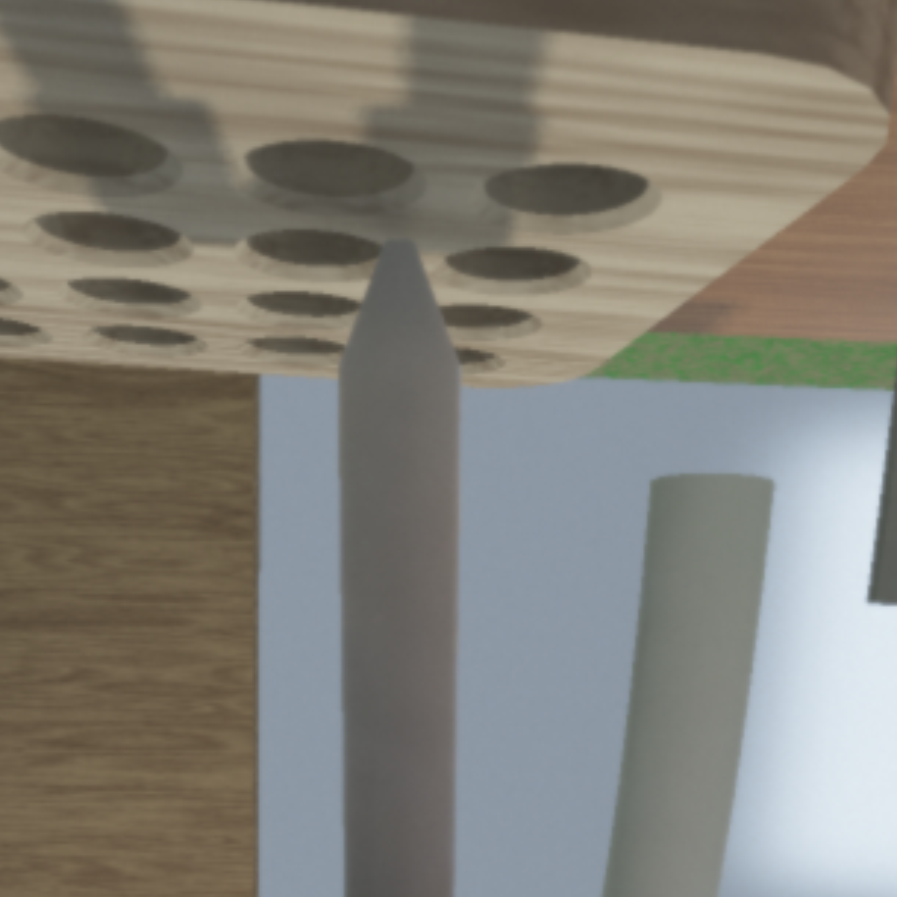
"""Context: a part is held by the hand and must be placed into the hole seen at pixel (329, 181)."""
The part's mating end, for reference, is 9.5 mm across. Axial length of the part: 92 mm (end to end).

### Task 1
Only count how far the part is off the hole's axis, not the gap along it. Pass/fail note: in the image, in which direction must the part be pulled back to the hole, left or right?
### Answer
Left
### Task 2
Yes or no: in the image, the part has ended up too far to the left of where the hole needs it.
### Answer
No
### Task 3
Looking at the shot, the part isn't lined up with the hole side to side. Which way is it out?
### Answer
Right
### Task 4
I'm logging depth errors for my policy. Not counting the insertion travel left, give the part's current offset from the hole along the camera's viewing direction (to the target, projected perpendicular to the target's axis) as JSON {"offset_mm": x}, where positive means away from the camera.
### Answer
{"offset_mm": 8.0}
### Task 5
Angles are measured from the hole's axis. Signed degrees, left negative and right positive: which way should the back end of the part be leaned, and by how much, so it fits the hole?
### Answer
-2°
